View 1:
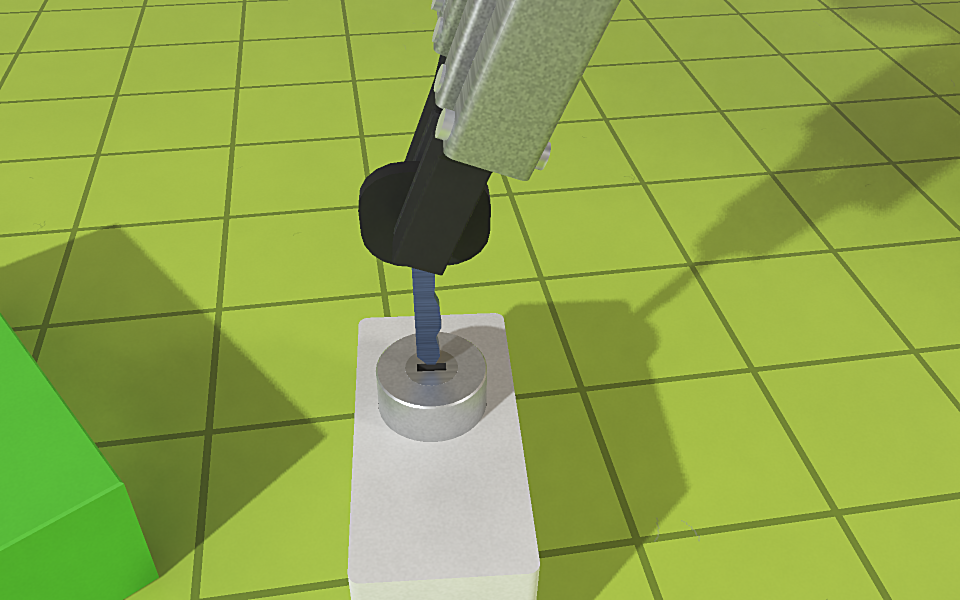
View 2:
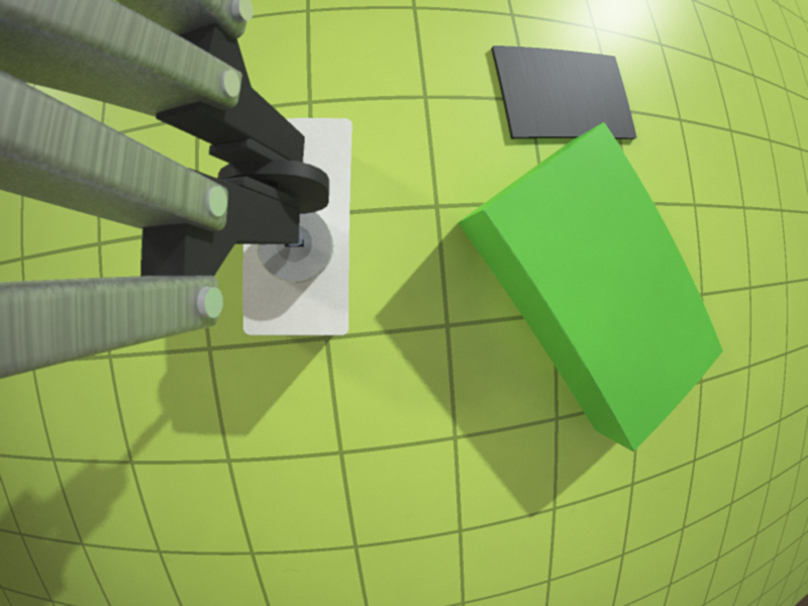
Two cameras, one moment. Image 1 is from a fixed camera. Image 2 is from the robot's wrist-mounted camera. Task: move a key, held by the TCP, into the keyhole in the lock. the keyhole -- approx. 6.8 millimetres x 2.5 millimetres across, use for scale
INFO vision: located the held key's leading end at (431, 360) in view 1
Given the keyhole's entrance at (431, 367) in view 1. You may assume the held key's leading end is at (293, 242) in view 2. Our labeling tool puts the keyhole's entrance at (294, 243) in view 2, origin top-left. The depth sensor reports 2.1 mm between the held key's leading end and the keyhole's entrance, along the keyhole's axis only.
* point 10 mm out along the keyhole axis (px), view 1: (430, 335)
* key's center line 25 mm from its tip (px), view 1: (428, 289)
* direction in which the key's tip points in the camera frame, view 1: [-0.02, 0.66, 0.76]
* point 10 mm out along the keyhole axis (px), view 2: (290, 240)
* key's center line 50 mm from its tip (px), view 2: (272, 183)
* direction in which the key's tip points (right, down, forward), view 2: [-0.15, 0.12, 0.98]
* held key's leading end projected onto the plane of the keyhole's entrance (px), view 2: (294, 243)
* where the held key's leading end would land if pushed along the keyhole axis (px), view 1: (431, 367)
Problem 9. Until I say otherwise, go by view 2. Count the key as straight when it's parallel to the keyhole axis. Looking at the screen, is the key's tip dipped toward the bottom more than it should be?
Yes
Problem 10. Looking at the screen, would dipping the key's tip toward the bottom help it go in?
No
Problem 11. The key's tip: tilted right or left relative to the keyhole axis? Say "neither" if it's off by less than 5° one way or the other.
neither
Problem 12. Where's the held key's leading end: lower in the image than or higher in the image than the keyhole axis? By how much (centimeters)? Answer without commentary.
0.00 cm
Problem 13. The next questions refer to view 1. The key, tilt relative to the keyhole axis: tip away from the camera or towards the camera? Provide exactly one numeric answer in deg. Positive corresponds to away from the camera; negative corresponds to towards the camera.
+10
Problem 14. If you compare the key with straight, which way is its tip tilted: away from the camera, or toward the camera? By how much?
Away from the camera, 10 degrees
